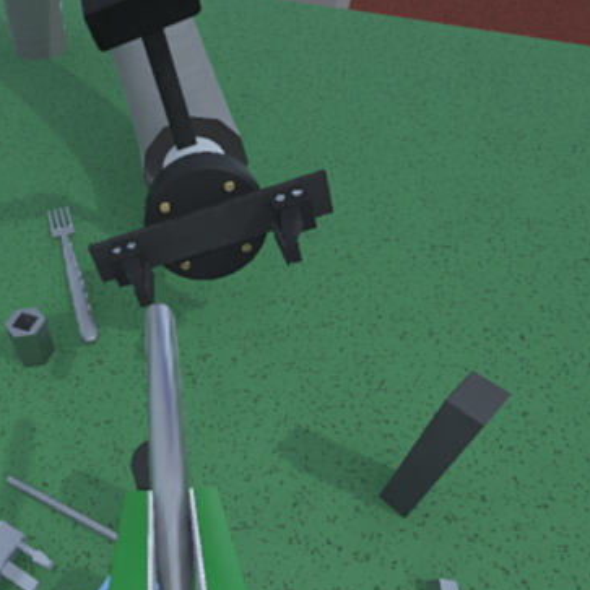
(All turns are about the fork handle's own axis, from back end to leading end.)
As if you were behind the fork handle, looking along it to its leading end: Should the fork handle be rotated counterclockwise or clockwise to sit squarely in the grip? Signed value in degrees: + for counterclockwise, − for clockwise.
-15
